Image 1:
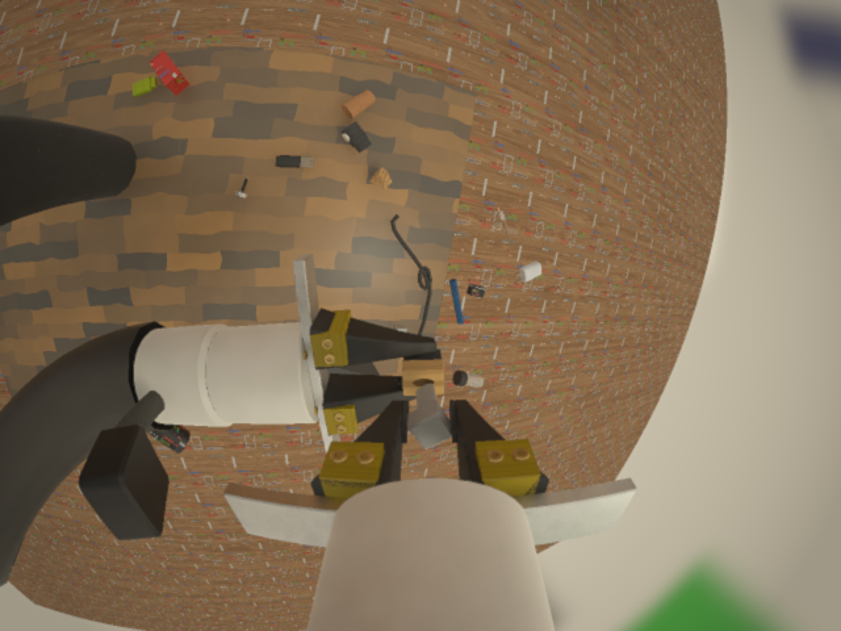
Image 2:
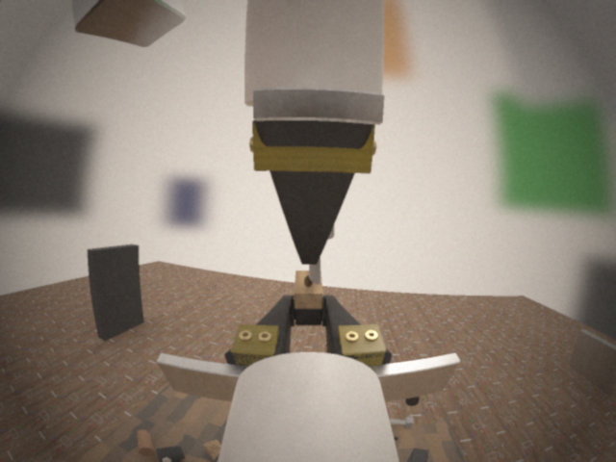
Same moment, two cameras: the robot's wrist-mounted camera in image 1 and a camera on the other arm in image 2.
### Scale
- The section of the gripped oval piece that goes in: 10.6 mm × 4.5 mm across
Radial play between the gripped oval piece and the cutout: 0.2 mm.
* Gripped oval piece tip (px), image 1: [424, 389]
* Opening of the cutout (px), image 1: [423, 382]
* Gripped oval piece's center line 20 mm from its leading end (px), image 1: [428, 410]
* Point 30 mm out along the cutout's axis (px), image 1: [425, 417]
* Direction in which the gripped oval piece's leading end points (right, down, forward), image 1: [-0.07, -0.31, 0.95]
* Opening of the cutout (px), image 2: [308, 281]
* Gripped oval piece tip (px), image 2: [315, 279]
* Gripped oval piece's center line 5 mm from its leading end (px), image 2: [314, 272]
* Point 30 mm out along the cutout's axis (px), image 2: [308, 232]
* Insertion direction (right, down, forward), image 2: [0.00, 0.89, 0.45]
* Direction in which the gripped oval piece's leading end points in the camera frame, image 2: [0.03, 0.91, 0.40]
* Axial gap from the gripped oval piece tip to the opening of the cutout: 0 mm
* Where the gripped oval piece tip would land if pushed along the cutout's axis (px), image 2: [314, 280]
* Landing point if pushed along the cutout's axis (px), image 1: [424, 388]

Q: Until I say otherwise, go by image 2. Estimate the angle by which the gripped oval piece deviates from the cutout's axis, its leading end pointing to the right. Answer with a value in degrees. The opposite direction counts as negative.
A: +2

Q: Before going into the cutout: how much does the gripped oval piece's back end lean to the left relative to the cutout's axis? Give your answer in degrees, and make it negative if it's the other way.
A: +2

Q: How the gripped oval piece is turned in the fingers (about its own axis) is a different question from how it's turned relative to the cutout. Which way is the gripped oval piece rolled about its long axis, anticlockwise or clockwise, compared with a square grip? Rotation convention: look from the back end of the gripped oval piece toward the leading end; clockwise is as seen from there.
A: Anticlockwise

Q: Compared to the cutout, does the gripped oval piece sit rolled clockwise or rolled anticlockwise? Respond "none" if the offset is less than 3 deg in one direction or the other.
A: Anticlockwise

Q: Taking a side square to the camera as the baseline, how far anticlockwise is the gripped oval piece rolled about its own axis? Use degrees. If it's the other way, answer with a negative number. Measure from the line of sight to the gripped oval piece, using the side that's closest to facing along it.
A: +29

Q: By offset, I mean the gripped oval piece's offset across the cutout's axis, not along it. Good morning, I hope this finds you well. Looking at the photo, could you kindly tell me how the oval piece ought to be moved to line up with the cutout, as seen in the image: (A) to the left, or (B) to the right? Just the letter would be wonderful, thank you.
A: A

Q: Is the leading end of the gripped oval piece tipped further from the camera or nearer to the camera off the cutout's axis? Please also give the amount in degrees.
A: 3 deg nearer

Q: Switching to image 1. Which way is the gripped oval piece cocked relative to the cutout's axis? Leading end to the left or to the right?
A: Left

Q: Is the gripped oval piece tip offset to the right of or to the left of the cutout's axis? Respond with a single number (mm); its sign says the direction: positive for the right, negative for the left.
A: +1

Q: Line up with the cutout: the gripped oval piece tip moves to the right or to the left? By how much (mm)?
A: 1 mm left
